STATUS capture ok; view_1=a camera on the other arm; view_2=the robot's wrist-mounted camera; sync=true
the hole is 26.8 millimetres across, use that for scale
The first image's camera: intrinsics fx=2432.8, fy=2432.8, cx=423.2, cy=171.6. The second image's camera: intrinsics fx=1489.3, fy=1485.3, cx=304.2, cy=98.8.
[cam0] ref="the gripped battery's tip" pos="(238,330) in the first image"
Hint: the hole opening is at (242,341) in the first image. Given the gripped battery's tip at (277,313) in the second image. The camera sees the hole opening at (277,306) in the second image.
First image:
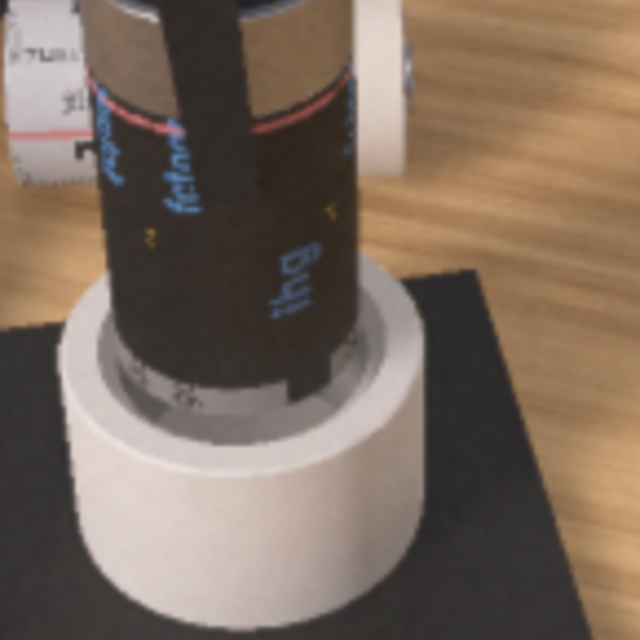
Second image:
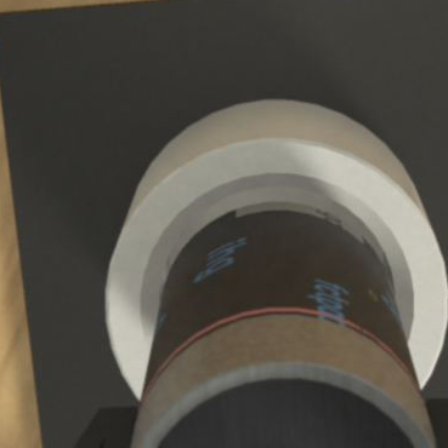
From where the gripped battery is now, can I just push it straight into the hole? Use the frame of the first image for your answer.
Yes. It's lined up and straight, so guide it straight in.
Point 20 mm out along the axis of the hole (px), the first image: (233,196)
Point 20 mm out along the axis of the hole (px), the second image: (278,370)
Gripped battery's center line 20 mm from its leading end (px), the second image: (280,379)
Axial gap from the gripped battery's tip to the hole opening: 1.6 mm
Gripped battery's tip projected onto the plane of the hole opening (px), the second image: (277,309)
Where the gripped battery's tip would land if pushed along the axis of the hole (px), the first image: (239,341)
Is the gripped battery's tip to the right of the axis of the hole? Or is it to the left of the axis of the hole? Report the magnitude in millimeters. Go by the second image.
0.0 mm
